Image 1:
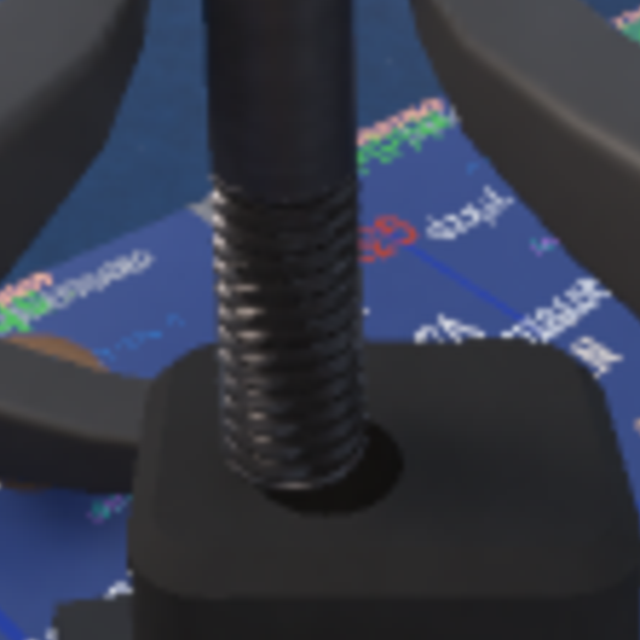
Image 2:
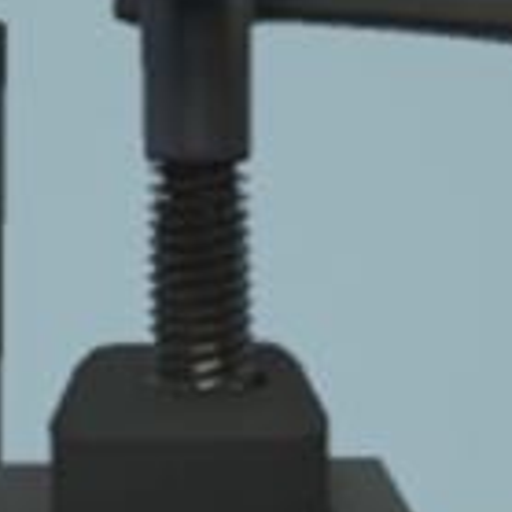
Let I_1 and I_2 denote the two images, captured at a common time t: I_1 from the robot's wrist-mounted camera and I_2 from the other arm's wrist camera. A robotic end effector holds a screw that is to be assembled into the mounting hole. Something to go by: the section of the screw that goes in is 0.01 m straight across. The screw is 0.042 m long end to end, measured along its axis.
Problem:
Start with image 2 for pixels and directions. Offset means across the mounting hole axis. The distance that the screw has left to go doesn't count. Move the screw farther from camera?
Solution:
Yes
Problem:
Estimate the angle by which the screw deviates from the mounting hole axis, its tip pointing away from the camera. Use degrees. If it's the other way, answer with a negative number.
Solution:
0
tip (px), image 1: x=294, y=446
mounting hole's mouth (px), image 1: x=326, y=461
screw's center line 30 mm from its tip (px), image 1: x=279, y=27
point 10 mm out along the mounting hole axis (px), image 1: x=321, y=325
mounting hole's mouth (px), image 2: x=215, y=379
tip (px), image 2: x=201, y=383
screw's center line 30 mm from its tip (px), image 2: x=196, y=47
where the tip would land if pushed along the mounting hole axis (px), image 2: x=201, y=385
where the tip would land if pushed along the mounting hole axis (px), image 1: x=294, y=448
